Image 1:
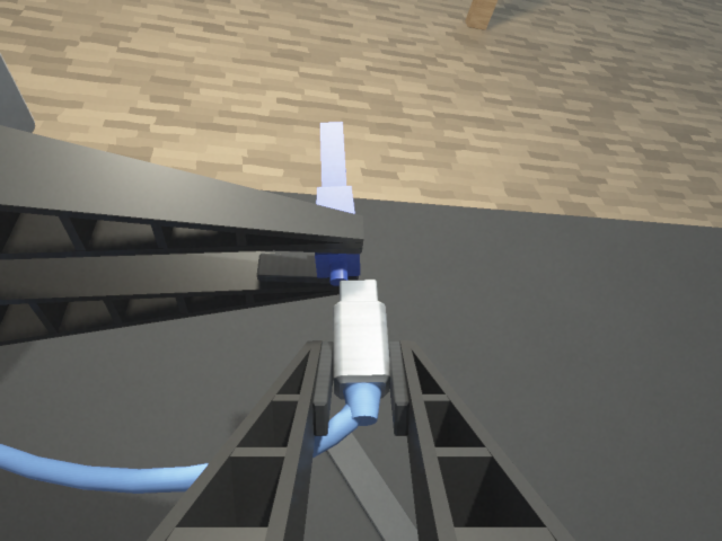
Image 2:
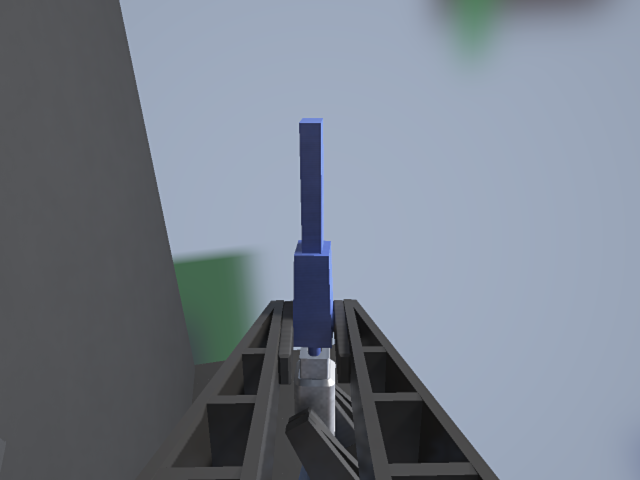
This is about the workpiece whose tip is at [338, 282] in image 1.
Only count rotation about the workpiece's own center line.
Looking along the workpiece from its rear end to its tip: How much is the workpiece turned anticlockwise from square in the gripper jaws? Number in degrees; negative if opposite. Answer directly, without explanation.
-5
